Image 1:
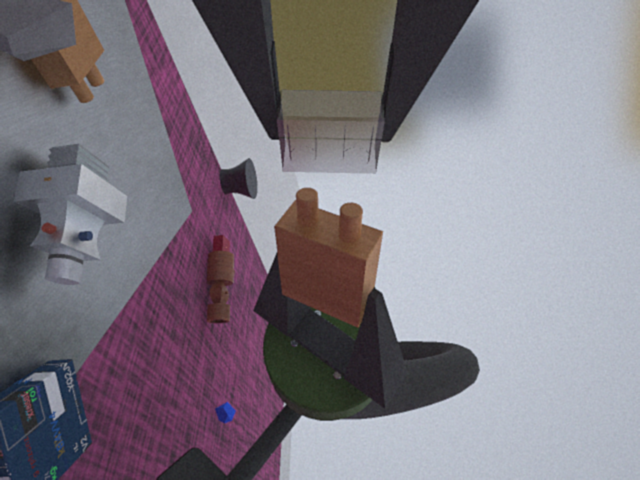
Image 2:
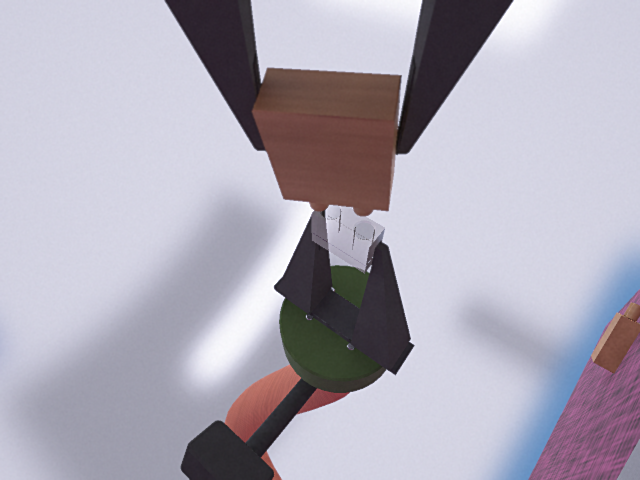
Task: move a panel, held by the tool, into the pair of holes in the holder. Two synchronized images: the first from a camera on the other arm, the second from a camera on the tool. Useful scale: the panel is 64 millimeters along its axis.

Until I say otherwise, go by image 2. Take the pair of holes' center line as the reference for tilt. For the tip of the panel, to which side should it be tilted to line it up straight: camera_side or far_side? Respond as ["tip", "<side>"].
["tip", "camera_side"]
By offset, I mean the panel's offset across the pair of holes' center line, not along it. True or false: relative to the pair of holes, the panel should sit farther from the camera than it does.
True
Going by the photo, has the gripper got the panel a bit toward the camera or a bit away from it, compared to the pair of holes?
A bit toward the camera, 5.1 mm.
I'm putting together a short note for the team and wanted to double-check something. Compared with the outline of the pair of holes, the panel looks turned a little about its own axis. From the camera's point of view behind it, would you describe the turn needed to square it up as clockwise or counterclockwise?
Clockwise
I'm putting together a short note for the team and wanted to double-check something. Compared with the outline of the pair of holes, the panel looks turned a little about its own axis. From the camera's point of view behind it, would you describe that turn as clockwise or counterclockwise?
Counterclockwise
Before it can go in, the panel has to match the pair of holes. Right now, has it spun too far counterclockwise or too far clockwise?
counterclockwise
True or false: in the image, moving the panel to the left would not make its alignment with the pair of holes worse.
False
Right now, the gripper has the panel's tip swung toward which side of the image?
Right
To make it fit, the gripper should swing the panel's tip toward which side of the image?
Left
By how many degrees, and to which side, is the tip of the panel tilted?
5.4° to the right
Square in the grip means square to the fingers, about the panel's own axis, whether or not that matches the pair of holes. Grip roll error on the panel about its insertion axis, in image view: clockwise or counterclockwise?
clockwise
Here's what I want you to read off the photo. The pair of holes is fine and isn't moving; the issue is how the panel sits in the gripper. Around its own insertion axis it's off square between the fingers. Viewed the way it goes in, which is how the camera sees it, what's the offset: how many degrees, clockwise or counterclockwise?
9.1 degrees clockwise
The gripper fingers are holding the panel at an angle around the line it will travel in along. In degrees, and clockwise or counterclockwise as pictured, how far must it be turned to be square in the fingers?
9.1 degrees, counterclockwise
